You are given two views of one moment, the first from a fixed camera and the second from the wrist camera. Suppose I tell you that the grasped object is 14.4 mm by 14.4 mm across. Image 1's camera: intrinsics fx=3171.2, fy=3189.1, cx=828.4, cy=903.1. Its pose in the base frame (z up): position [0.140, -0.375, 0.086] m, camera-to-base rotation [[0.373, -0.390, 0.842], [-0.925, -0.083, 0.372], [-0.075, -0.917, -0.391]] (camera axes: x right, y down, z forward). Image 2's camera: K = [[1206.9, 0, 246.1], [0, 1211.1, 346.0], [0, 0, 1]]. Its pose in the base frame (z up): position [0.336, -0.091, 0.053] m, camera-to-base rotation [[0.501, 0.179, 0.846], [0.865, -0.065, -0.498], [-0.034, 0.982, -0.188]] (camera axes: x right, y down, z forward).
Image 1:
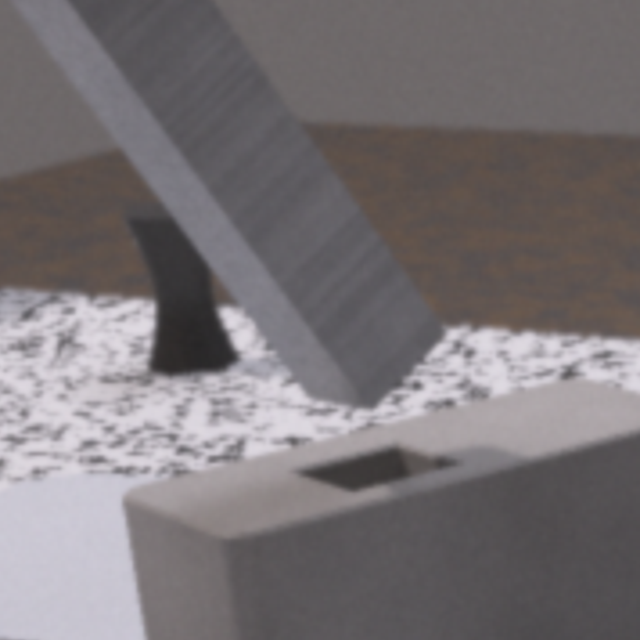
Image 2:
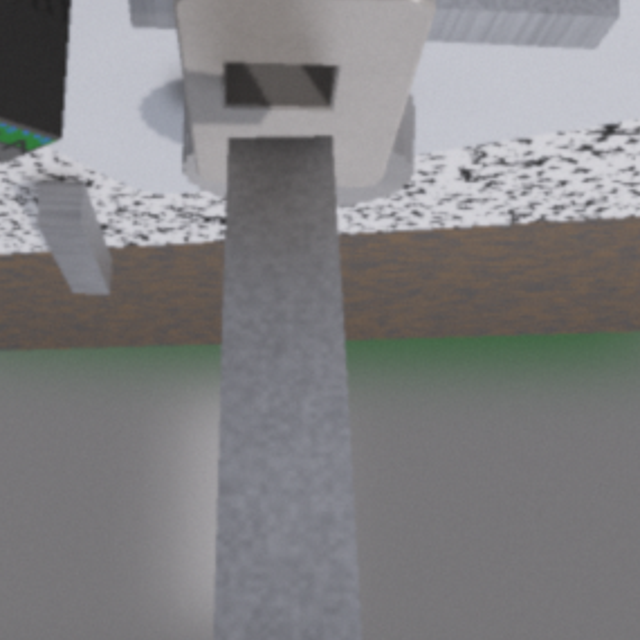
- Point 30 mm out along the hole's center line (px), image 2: (272, 295)
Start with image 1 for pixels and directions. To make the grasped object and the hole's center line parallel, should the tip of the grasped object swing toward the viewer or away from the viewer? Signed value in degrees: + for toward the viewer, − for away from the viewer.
14
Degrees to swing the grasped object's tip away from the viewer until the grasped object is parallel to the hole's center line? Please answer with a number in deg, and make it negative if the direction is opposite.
-14
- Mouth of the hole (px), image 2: (278, 87)
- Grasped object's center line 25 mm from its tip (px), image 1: (265, 210)
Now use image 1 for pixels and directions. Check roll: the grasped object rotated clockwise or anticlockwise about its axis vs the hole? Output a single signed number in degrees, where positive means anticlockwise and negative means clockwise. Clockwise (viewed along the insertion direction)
2
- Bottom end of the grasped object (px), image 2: (280, 174)
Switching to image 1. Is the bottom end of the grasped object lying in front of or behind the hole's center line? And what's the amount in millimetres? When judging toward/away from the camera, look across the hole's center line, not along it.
Behind, 2.0 mm
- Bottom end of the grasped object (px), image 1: (379, 368)
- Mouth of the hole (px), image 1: (375, 466)
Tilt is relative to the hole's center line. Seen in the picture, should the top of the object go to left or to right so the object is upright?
right
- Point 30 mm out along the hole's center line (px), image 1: (343, 226)
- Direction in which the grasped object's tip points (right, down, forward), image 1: [0.47, 0.66, 0.59]
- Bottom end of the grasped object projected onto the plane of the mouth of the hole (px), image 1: (392, 460)
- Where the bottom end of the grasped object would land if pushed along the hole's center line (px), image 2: (283, 95)
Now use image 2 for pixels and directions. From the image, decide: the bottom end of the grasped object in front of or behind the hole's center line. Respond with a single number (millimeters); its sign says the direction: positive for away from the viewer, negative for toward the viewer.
2.8
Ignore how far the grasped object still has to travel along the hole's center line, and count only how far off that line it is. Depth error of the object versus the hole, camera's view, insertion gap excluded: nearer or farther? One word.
farther
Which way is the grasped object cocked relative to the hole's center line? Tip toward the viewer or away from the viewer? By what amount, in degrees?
Away, 30°
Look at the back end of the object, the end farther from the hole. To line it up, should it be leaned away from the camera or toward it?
Away
